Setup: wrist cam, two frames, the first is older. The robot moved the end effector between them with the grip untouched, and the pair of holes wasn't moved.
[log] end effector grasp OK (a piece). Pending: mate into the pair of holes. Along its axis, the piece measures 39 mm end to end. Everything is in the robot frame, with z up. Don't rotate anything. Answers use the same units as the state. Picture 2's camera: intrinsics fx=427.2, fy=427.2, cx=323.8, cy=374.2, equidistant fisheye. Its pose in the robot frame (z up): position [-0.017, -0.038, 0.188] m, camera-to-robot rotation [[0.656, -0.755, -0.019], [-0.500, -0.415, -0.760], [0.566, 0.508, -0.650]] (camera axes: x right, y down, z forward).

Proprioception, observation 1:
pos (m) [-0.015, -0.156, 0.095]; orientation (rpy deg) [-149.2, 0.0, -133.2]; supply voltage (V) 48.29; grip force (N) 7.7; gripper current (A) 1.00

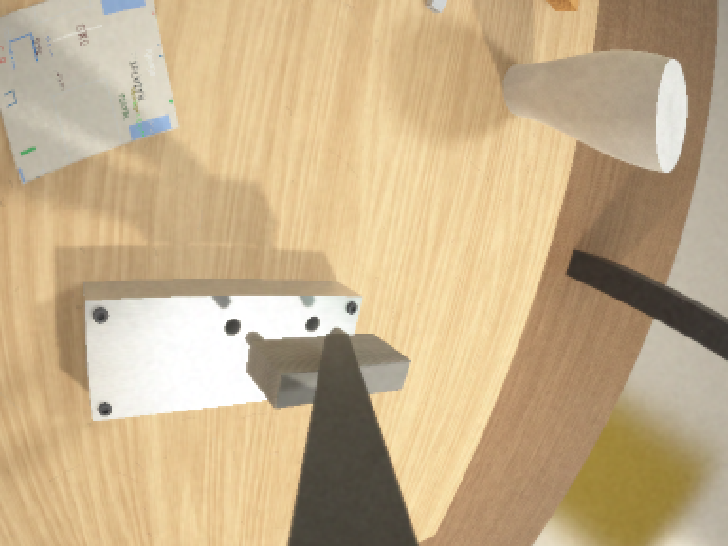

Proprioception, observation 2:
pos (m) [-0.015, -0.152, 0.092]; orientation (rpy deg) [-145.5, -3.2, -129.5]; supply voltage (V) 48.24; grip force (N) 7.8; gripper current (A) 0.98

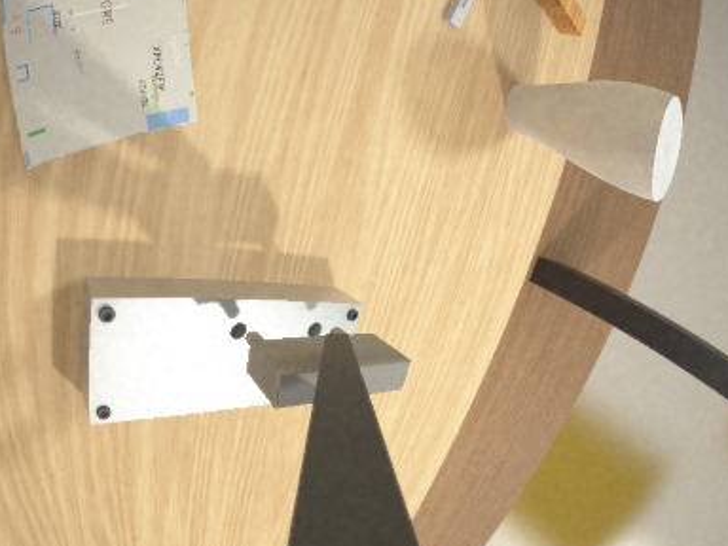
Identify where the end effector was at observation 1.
[-0.015, -0.156, 0.095]
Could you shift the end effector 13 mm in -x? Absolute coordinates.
[-0.028, -0.152, 0.092]
